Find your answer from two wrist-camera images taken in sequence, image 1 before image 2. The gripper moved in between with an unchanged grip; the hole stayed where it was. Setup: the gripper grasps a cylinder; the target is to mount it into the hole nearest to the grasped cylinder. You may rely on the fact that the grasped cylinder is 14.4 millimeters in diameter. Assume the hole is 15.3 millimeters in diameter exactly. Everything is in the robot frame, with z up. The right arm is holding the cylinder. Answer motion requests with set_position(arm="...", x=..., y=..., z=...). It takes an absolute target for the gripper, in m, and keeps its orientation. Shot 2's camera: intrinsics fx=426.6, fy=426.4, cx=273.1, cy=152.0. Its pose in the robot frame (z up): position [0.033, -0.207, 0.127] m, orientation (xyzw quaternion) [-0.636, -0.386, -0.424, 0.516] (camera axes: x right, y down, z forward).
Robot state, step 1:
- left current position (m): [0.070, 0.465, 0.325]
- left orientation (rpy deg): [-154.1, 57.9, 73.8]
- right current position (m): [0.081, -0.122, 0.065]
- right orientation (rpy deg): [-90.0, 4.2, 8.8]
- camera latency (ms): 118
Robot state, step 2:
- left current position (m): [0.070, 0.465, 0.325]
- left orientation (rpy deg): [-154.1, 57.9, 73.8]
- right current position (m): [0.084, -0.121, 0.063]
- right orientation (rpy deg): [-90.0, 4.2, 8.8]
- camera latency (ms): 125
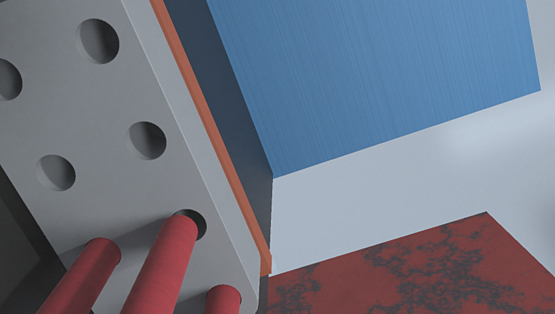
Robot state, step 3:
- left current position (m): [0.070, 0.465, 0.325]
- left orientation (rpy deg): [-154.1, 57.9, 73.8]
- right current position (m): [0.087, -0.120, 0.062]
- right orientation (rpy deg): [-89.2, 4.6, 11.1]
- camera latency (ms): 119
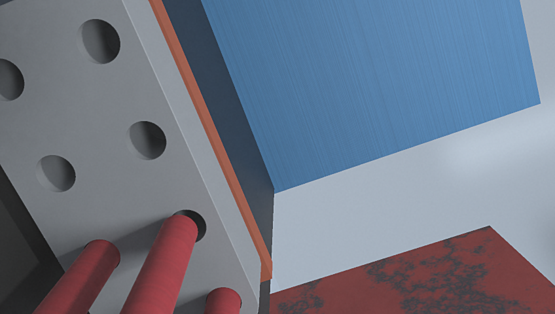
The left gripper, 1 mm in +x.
set_position(arm="left", x=0.071, y=0.465, z=0.325)
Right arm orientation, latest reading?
[-89.2, 4.6, 11.1]
